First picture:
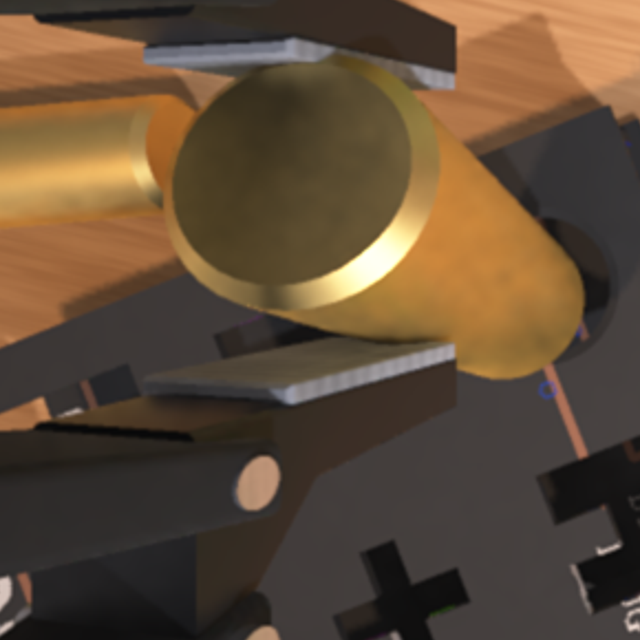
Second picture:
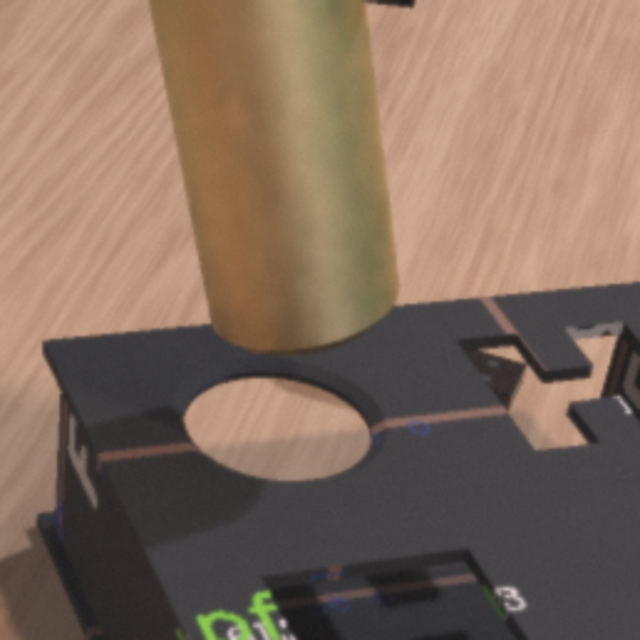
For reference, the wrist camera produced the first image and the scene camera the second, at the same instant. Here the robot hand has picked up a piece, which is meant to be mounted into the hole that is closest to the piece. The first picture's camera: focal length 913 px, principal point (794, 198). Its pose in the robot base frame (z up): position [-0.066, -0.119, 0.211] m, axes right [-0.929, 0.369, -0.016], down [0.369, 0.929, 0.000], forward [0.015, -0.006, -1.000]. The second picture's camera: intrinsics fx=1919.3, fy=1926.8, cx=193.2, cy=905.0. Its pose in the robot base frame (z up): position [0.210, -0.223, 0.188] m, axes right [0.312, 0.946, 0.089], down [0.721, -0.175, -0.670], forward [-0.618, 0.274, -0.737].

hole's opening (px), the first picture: (540, 286)
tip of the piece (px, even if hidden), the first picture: (511, 305)
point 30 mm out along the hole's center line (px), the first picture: (486, 303)
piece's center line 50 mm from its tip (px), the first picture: (407, 240)
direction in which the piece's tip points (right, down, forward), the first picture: [-0.03, 0.27, 0.96]
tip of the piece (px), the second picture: (306, 314)
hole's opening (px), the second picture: (279, 417)
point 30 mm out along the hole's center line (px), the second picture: (306, 225)
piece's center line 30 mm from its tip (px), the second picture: (272, 99)
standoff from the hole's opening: 17 mm
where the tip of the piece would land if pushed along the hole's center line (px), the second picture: (291, 419)
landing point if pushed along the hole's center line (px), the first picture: (539, 295)
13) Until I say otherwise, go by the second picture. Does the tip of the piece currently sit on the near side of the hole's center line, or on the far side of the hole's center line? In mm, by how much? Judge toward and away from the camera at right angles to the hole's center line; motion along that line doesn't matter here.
0 mm
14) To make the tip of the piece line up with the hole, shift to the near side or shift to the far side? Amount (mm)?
0 mm
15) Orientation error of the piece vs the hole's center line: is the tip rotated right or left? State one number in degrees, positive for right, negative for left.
16
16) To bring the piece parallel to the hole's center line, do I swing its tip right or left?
left
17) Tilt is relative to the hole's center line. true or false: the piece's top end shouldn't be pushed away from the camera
true
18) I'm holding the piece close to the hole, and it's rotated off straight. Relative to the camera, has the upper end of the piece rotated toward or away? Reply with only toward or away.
away
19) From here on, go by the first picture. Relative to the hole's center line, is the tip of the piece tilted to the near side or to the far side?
far side
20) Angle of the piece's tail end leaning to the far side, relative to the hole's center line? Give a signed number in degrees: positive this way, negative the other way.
-8
